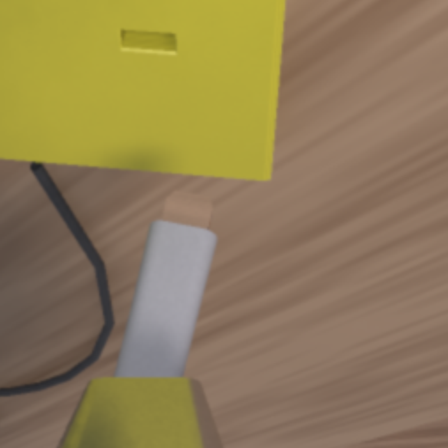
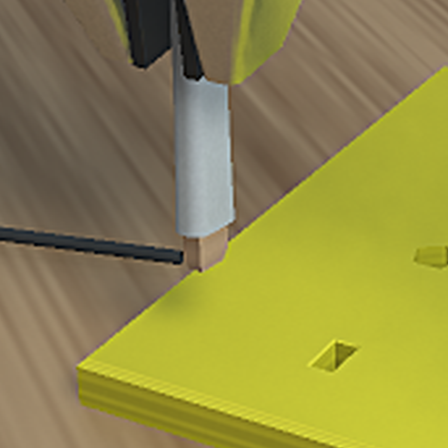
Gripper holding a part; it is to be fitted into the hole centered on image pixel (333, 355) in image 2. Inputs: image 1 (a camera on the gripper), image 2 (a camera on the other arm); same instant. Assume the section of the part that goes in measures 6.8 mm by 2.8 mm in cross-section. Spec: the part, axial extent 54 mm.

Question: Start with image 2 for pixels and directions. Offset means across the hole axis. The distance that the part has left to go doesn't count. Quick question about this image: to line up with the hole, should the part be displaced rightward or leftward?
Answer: It should be displaced rightward.
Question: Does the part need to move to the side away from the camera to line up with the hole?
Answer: No
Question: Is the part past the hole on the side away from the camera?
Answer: Yes
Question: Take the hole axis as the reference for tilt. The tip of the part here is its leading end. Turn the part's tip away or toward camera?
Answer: away
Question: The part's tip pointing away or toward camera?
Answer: toward
